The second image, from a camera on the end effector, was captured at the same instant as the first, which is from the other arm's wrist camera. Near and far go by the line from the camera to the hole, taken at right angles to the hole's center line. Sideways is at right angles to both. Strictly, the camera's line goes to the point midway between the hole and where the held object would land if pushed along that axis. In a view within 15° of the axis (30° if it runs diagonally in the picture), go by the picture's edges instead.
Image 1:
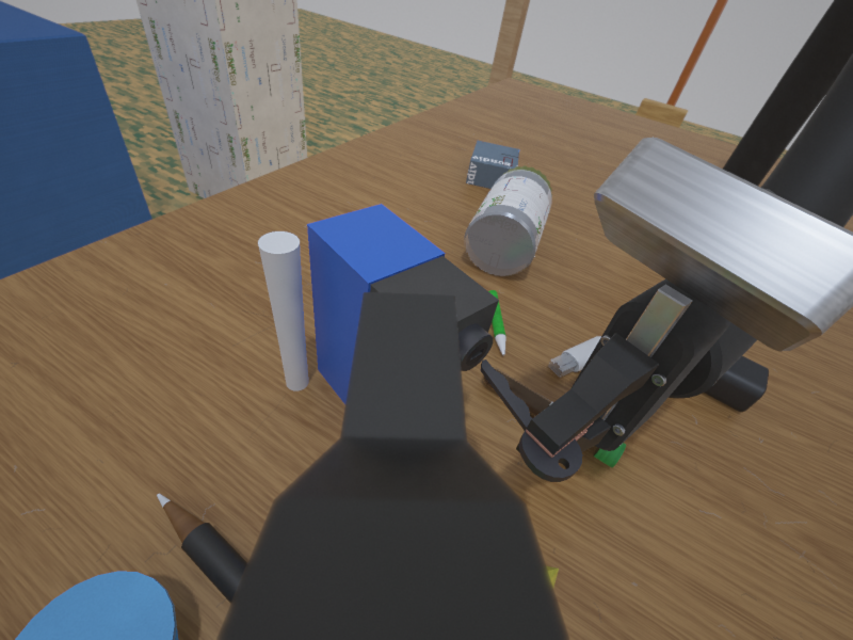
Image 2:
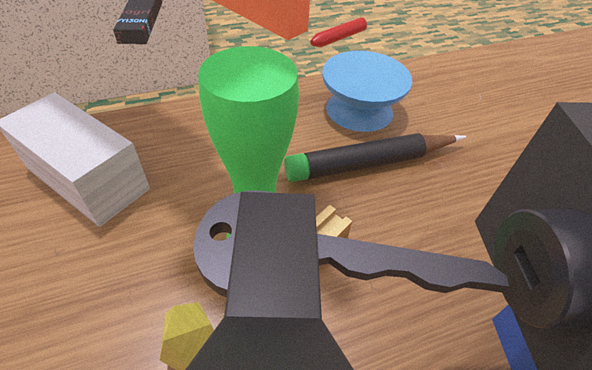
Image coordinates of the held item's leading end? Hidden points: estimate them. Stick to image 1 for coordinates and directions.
[483, 361]
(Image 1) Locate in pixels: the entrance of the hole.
[477, 354]
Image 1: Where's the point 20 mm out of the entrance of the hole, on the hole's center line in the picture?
[513, 386]
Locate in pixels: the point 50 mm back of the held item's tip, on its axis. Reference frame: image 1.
[562, 466]
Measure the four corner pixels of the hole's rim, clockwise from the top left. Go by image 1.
[472, 355], [483, 348], [482, 353], [470, 360]
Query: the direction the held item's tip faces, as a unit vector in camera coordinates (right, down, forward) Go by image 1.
[-0.46, -0.66, 0.59]
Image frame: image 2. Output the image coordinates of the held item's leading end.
[504, 284]
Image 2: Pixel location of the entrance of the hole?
[526, 266]
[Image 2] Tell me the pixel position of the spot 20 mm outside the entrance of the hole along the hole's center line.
[408, 267]
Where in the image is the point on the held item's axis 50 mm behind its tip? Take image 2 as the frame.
[219, 236]
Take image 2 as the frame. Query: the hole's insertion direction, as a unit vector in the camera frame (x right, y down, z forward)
[1.00, 0.00, 0.05]
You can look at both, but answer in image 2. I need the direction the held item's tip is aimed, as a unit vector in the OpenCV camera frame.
[0.98, 0.15, -0.09]
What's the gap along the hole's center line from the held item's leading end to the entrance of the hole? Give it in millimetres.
3.0 mm
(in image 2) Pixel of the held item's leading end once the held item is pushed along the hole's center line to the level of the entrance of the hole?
[521, 284]
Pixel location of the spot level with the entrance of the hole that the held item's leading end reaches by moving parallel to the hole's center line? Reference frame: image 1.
[478, 357]
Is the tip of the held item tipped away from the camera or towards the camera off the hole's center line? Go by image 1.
Away
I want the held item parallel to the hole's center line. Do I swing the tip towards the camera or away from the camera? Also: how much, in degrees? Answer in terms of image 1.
Towards, 7°
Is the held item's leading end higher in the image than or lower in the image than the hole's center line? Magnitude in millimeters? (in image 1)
Lower, 0.6 mm
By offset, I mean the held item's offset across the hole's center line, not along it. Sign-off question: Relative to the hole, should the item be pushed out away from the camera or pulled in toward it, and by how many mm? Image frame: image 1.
In toward the camera, 3.4 mm
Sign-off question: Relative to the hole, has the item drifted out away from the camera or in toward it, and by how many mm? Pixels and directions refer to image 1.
Out away from the camera, 3.4 mm
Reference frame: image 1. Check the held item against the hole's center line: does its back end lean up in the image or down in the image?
Down
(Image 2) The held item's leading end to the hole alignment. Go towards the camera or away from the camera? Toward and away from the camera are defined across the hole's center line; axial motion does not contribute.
Towards
